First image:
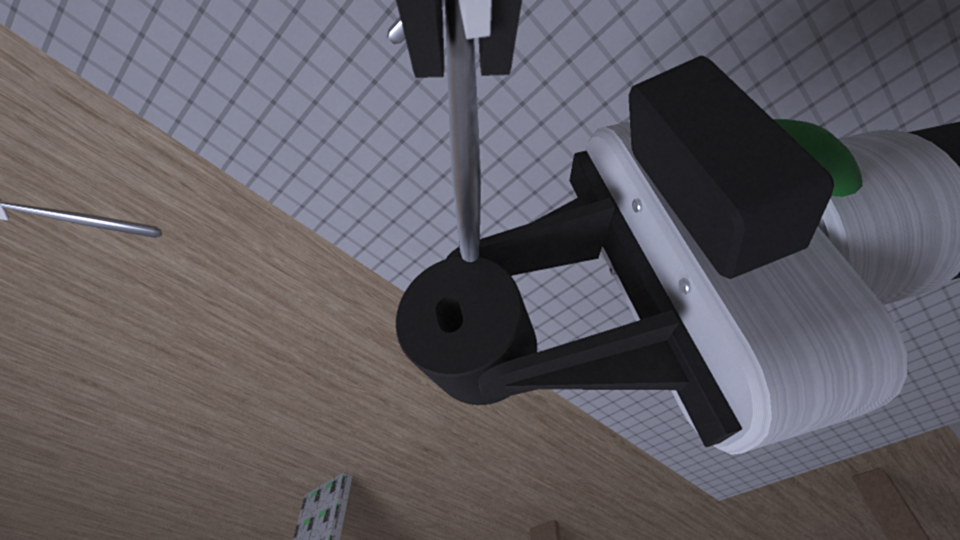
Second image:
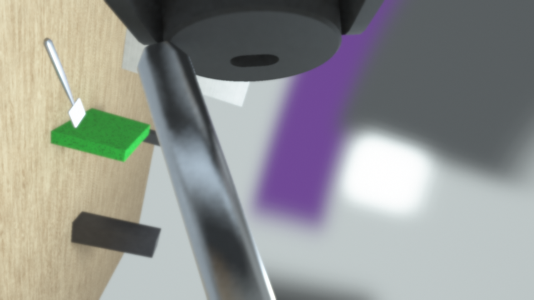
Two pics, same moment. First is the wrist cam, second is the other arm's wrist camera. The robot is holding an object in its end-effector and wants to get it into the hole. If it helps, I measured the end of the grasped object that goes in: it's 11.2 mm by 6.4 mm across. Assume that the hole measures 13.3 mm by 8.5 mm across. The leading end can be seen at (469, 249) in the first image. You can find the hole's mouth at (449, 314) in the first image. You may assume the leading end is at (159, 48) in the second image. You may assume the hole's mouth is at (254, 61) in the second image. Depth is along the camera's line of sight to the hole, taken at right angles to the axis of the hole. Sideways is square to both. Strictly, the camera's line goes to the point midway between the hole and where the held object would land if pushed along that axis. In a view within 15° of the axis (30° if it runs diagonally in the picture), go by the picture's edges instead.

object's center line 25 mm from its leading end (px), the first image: (468, 224)
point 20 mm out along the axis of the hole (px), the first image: (429, 287)
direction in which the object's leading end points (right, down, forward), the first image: [-0.01, 0.27, 0.96]
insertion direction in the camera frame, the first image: [0.23, 0.48, 0.85]
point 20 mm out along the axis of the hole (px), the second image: (259, 135)
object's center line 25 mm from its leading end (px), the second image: (193, 154)
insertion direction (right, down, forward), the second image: [-0.06, -1.00, 0.05]
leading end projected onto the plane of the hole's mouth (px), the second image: (158, 43)
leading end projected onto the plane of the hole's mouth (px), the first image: (470, 251)

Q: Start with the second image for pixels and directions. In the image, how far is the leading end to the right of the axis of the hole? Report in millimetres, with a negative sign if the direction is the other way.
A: -22.3

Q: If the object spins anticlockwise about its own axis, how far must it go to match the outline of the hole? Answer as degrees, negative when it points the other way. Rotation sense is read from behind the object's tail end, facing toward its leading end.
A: +7.5

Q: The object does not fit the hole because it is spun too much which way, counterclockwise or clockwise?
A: clockwise

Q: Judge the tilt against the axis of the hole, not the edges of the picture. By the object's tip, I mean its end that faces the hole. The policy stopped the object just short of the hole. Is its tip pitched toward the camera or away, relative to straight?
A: Its tip is pitched away from the camera.

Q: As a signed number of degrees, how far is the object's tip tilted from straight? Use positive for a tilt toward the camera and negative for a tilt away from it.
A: -12.2°

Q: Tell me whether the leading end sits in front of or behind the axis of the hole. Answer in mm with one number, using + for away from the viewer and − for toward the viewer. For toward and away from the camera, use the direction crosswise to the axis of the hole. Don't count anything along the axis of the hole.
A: -9.7

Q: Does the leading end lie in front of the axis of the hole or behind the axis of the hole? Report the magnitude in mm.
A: 9.7 mm in front

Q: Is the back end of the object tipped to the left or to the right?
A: right

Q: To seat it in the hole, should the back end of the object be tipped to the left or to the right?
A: left

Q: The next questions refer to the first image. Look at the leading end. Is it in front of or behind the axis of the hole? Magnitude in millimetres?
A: 17.4 mm behind

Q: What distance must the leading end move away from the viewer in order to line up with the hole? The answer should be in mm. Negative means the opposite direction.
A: -17.4

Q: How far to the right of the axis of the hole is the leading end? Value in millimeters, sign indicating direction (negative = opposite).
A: +17.0
